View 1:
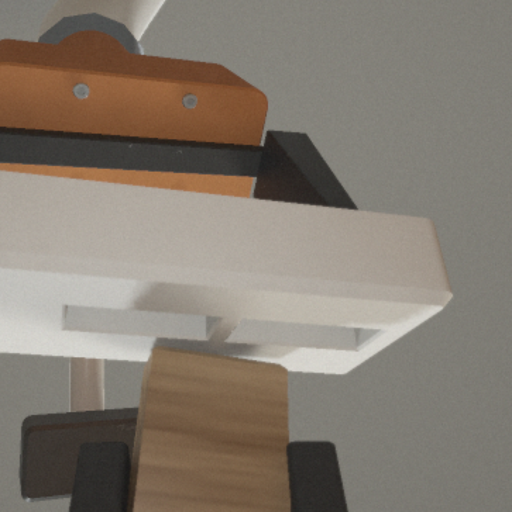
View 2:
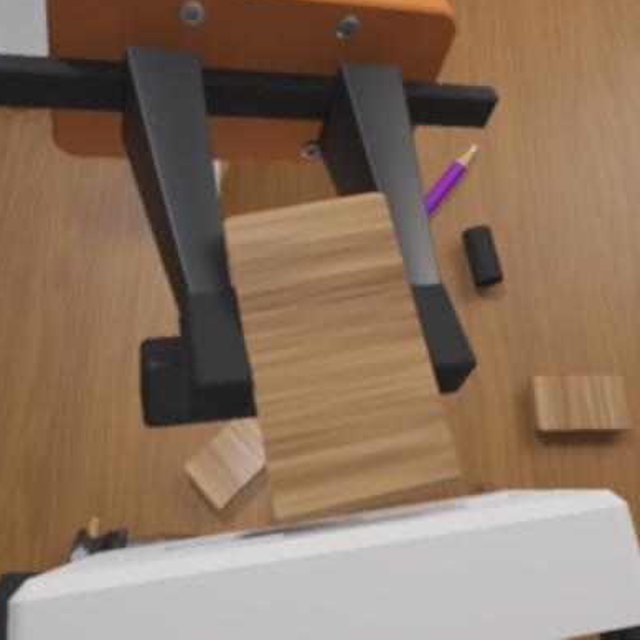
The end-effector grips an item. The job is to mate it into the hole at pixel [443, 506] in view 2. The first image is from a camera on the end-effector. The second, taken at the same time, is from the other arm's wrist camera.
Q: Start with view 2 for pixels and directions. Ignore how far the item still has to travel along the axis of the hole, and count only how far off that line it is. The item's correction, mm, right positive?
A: 12 mm
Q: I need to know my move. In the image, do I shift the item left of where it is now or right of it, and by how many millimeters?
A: Right of it, 12 mm
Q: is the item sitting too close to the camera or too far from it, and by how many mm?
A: too close to the camera, 16 mm
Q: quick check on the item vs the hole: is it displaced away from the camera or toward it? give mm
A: toward the camera, 16 mm
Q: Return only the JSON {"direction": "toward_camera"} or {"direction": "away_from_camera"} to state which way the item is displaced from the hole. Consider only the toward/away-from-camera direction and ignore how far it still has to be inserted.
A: {"direction": "toward_camera"}
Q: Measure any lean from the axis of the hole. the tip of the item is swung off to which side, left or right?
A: right
